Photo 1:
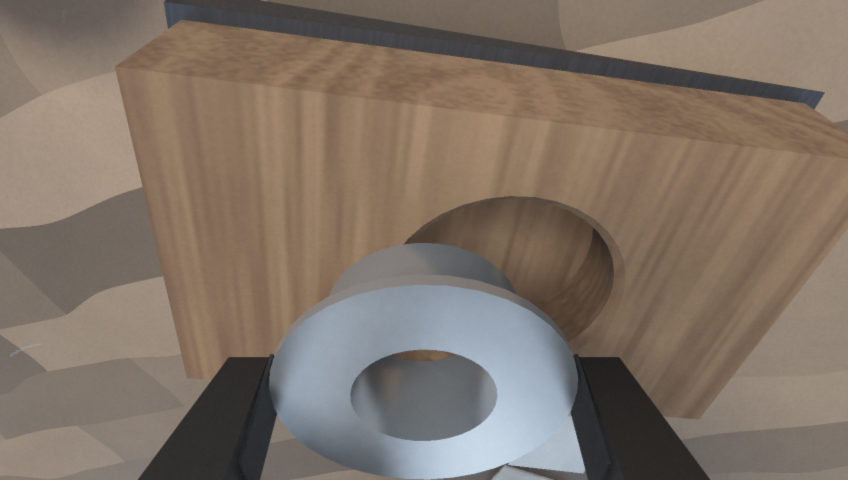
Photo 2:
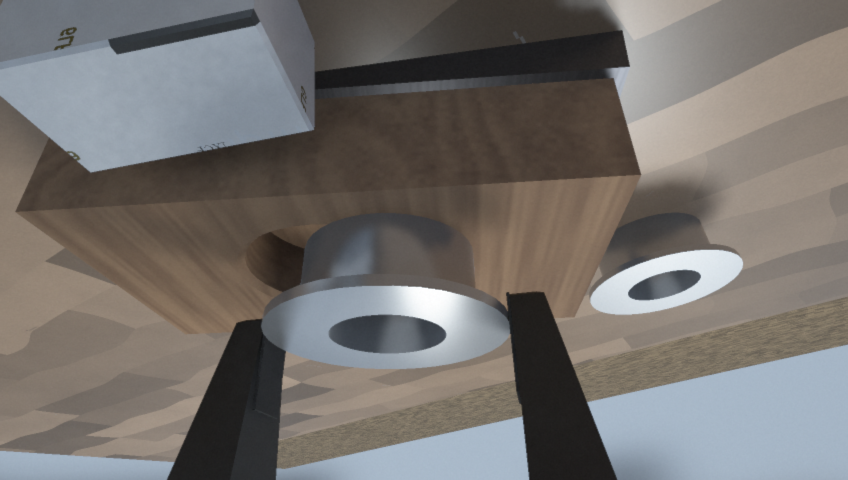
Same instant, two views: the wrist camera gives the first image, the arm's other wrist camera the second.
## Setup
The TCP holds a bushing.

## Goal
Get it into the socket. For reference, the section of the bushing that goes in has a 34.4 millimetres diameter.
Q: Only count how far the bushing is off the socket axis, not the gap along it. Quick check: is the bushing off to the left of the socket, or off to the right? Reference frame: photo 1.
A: It's off to the left.
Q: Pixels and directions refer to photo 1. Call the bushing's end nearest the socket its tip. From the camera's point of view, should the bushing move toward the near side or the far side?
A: Toward the near side.
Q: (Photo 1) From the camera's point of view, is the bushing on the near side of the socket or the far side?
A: The far side.
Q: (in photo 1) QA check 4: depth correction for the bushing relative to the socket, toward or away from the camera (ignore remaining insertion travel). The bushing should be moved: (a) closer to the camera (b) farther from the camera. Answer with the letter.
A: a
